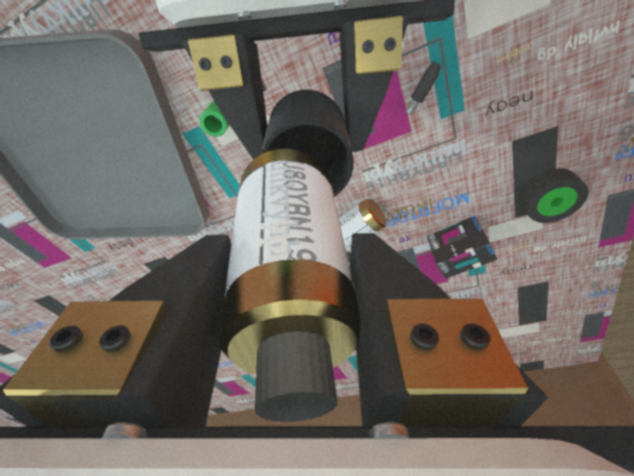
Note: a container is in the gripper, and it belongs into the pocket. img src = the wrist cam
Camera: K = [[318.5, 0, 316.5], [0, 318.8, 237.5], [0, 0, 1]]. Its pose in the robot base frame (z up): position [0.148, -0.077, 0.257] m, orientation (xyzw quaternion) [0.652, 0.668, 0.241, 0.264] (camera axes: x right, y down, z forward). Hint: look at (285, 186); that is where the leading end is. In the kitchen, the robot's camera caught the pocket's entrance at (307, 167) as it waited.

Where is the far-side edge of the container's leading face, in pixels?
(285, 216)

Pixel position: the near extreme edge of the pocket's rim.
(309, 125)

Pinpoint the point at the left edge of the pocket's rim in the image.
(264, 165)

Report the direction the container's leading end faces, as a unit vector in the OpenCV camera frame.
[-0.10, -0.69, 0.72]

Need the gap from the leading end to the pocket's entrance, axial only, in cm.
1.19

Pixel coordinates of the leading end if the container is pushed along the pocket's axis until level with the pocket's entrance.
(287, 170)

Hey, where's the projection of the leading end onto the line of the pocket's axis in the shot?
(307, 183)

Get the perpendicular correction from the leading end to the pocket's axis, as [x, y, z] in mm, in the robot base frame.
[-1.4, 8.0, -0.6]

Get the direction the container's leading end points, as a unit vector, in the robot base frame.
[-0.03, -0.14, -0.99]

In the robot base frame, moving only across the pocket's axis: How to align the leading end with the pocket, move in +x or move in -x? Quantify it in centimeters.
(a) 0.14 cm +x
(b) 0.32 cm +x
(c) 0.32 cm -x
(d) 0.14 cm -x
d

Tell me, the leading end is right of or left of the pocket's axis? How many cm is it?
0.79 cm left

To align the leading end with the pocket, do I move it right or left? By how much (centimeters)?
0.79 cm right

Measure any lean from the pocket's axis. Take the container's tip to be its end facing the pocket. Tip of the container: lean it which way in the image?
Right

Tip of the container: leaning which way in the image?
Left

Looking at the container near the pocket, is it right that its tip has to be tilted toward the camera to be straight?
No

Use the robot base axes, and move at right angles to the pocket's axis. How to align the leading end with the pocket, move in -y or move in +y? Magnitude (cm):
0.80 cm +y

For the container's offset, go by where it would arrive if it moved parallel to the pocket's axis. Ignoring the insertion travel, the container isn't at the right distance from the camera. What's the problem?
It's too far from the camera.
